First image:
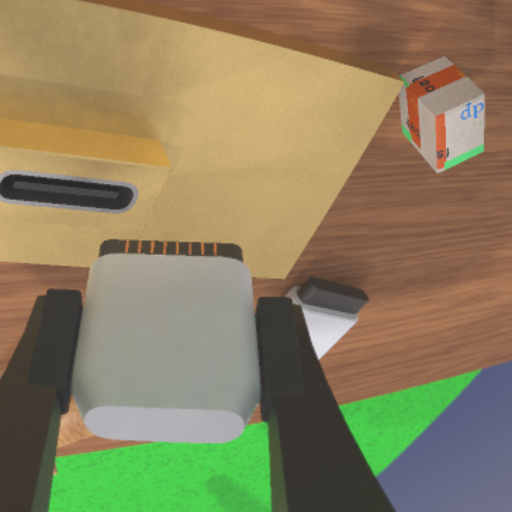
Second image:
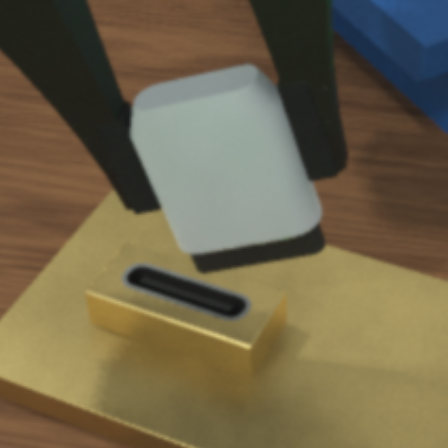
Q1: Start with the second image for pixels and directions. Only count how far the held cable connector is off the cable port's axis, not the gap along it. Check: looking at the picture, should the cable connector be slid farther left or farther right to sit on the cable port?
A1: Farther left
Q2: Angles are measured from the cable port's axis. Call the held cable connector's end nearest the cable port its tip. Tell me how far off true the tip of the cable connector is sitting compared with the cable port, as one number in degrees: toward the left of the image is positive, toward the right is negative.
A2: -16°
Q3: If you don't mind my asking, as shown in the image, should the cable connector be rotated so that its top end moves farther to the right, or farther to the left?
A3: Its top end should move 16° farther to the right.
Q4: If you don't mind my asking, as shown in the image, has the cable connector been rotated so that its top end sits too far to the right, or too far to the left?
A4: Its top end sits 16° too far to the left.
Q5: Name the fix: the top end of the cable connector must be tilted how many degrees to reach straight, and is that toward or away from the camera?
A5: 8 degrees toward the camera
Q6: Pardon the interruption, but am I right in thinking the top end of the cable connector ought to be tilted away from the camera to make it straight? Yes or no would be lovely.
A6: No
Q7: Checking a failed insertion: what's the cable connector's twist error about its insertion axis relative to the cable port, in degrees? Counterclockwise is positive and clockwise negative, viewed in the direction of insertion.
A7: 19°
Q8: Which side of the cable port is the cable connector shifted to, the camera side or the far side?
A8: The camera side, 8 mm.
